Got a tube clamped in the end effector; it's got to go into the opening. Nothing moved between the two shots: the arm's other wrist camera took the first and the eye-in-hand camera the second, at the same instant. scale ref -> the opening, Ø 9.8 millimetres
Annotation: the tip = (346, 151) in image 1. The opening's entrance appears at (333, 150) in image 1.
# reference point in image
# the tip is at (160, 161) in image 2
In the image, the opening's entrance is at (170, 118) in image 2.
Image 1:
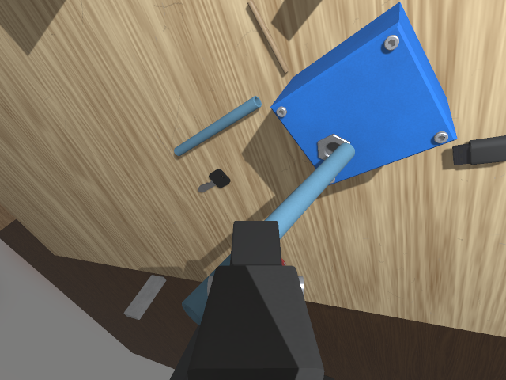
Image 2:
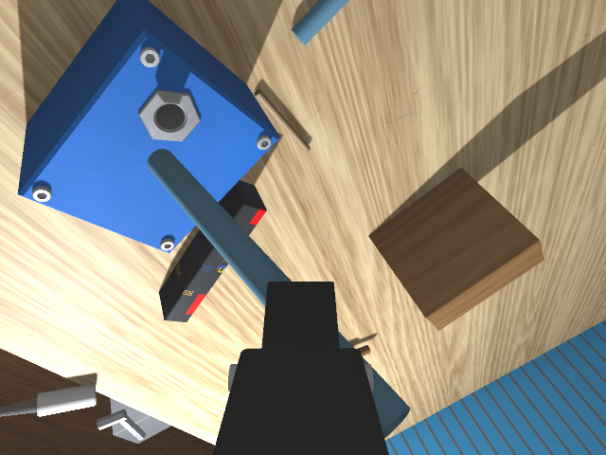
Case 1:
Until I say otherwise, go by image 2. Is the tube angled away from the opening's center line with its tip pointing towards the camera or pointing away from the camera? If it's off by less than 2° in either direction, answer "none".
none
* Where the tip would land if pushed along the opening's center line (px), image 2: (156, 143)
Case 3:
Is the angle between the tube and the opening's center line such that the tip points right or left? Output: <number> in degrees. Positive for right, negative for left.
-16
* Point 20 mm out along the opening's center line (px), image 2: (180, 148)
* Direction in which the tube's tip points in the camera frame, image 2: [-0.61, -0.57, 0.55]
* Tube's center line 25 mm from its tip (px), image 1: (324, 174)
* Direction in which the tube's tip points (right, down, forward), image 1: [0.61, -0.51, 0.61]
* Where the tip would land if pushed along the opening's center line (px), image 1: (349, 140)
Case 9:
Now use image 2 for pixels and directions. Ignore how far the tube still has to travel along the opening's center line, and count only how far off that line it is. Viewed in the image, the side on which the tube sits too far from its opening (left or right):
Left
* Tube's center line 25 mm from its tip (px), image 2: (195, 200)
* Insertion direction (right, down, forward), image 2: [-0.37, -0.66, 0.66]
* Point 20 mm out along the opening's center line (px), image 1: (327, 170)
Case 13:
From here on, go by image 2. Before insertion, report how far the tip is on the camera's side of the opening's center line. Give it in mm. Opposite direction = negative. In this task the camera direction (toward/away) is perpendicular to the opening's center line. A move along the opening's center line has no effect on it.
-9
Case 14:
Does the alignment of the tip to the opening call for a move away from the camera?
No
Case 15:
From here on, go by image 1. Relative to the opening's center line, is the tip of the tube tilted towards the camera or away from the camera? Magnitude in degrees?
0°
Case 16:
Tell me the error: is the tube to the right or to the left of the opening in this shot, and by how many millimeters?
To the right, 7 millimeters
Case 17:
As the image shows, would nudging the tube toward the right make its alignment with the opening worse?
Yes
